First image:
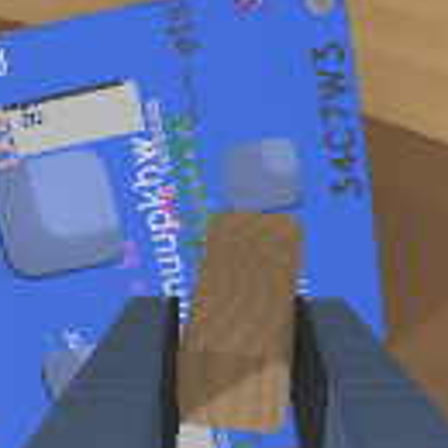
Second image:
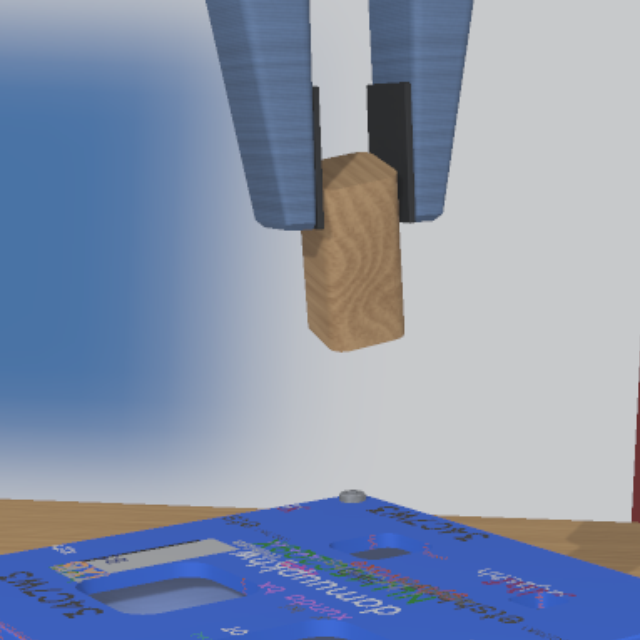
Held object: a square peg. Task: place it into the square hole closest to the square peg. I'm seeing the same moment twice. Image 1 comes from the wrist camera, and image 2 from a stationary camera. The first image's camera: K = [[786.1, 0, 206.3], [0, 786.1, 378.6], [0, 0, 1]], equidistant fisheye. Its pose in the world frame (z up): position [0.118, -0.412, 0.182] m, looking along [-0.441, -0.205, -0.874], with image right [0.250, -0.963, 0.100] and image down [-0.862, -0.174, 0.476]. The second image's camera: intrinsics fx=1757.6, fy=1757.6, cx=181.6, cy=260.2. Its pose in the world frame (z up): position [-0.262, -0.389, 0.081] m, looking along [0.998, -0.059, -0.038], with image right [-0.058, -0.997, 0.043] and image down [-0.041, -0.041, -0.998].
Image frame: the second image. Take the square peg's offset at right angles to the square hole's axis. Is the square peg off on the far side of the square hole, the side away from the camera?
No
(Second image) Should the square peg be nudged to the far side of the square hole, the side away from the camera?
Yes
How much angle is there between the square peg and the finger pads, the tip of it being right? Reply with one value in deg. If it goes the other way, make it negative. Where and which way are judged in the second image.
9
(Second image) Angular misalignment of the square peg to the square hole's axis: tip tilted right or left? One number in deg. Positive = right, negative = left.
1
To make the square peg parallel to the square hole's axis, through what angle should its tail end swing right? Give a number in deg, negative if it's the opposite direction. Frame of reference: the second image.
1
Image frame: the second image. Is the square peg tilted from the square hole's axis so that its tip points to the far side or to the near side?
far side
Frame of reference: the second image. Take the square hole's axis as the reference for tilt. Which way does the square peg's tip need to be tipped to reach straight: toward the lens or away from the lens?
Toward the lens, by 19°.
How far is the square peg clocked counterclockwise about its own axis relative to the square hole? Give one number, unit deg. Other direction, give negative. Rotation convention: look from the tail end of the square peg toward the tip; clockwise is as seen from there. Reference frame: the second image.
-11
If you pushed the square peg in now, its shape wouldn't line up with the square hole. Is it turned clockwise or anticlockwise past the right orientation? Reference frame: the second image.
It's turned clockwise past it.
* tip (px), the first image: (256, 250)
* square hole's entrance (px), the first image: (262, 177)
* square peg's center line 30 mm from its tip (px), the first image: (234, 375)
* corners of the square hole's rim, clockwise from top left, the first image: (218, 148), (294, 135), (305, 207), (231, 219)
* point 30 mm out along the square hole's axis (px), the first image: (273, 218)
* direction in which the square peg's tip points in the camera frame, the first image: [0.15, -0.72, 0.68]
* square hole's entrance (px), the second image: (380, 546)
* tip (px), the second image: (356, 329)
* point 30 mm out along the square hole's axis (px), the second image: (374, 397)
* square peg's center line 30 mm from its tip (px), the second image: (347, 188)
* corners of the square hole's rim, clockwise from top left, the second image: (321, 544), (390, 531), (440, 547), (369, 561)
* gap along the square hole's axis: 44 mm
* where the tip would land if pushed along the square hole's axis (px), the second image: (364, 549)
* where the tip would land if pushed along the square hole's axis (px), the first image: (244, 182)
